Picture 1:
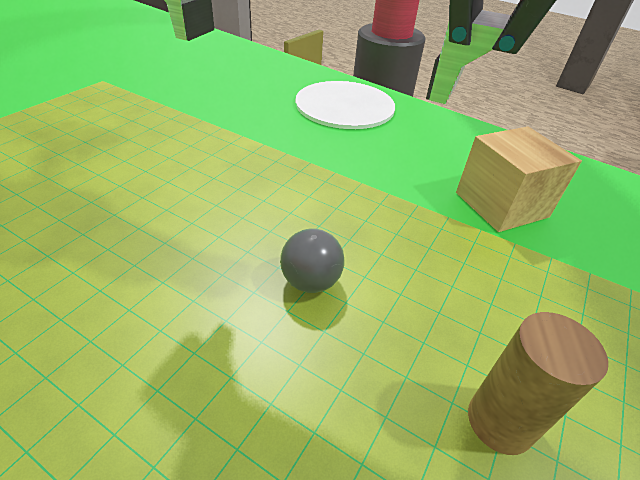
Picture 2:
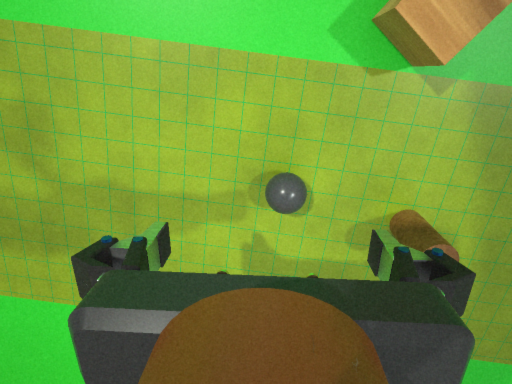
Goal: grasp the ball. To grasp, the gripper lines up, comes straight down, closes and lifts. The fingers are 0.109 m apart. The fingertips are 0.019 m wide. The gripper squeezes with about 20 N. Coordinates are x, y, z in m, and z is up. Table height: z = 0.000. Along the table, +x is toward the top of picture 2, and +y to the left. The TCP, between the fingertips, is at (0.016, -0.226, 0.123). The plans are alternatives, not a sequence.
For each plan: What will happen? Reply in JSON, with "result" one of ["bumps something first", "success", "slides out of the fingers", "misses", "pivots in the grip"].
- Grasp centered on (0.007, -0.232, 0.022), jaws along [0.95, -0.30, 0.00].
{"result": "success"}
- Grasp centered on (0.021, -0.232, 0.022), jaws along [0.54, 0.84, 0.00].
{"result": "success"}
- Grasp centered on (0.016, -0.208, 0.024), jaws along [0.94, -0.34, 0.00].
{"result": "misses"}
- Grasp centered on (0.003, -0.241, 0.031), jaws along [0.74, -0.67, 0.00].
{"result": "slides out of the fingers"}
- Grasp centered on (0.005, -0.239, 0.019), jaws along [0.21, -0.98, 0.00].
{"result": "success"}
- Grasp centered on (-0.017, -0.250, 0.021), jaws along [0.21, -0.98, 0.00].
{"result": "slides out of the fingers"}
